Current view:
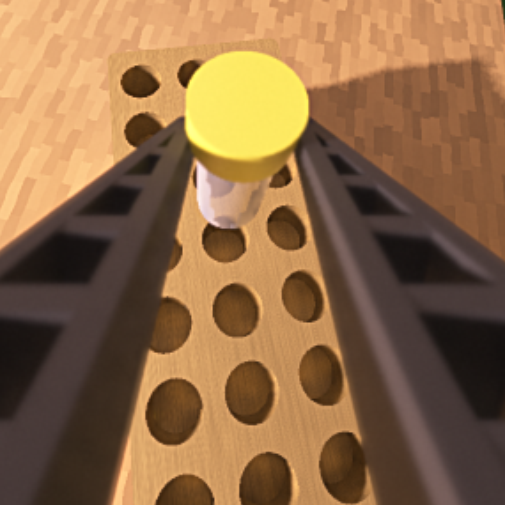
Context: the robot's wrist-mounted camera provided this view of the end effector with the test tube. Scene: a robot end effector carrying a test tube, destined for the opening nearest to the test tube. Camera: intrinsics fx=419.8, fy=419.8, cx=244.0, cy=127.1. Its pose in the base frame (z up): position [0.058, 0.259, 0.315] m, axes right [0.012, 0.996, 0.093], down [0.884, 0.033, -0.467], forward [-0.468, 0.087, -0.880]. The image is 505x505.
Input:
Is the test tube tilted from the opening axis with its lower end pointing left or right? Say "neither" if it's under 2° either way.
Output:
neither
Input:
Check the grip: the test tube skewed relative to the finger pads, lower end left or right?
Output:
Left
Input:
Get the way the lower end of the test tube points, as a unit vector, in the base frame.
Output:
[0.00, 0.00, -1.00]
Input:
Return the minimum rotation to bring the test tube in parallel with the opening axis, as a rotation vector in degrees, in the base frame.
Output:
[0, 0, 0]
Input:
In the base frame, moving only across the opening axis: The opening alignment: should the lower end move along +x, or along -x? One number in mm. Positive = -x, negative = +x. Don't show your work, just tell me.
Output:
1.2
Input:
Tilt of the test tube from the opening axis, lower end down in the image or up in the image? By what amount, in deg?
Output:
0.0°
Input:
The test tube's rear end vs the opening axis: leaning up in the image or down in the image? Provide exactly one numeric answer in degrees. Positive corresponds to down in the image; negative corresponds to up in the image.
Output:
0.0
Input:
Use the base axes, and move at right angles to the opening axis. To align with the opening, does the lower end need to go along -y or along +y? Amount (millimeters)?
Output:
+y, 1.9 mm
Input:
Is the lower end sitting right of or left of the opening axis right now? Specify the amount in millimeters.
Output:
Left, 1.9 mm
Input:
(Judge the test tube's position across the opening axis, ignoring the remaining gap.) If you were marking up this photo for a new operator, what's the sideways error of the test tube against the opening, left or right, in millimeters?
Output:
Left, 1.9 mm
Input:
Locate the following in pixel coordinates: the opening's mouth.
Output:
[225, 238]
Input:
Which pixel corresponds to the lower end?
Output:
[229, 198]
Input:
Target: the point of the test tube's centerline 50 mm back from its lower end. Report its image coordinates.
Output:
[242, 128]
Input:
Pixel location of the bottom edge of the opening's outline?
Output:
[224, 262]
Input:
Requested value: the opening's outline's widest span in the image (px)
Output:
48 px
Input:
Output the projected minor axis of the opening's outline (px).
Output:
47 px
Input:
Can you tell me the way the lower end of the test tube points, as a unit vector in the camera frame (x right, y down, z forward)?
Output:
[-0.09, 0.47, 0.88]
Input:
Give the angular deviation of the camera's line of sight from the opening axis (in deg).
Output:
13.4°
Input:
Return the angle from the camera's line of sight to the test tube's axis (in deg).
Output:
18.6°
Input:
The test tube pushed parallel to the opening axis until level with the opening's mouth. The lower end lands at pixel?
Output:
[221, 241]
